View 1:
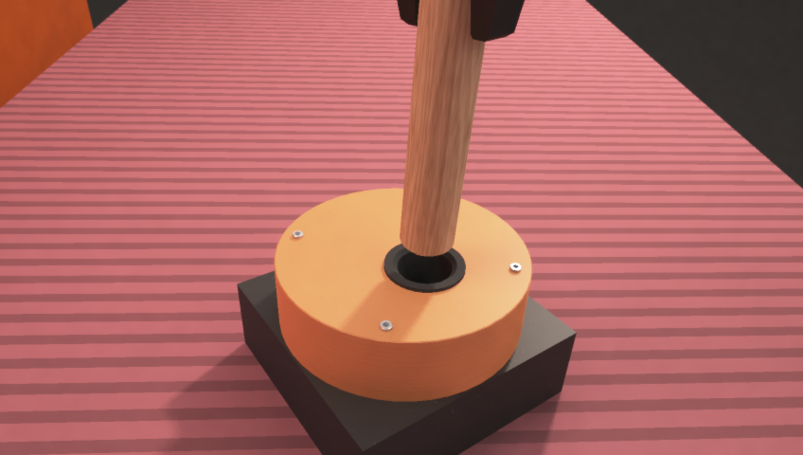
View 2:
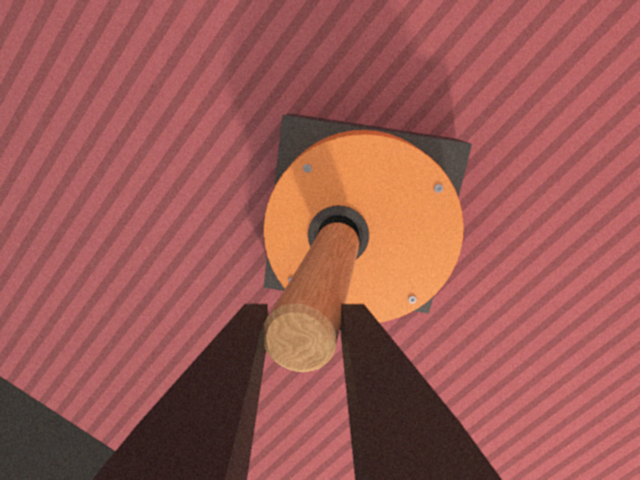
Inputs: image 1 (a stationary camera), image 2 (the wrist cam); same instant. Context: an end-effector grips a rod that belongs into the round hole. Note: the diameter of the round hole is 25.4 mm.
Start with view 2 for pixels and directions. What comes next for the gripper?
Swing the rod's back end 5 degrees right and 2 degrees away from the camera, pivoting on its tip. Then slide it straight in.
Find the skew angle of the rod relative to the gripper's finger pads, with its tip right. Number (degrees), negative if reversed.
+10
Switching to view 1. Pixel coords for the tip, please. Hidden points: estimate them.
(426, 241)
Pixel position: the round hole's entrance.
(424, 263)
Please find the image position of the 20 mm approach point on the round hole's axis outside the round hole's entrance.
(427, 226)
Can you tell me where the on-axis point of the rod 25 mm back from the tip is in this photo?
(432, 195)
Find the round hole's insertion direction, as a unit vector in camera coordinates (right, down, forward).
[-0.04, 0.83, 0.56]
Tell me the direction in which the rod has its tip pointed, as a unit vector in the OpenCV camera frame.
[-0.07, 0.77, 0.63]
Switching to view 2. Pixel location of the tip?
(337, 242)
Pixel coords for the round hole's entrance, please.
(338, 236)
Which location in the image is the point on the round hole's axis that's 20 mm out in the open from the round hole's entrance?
(337, 247)
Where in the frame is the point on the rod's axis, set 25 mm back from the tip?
(332, 255)
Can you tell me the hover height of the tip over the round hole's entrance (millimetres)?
12.3
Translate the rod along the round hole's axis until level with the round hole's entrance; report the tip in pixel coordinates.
(338, 236)
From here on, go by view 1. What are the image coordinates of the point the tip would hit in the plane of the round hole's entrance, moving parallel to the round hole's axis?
(425, 263)
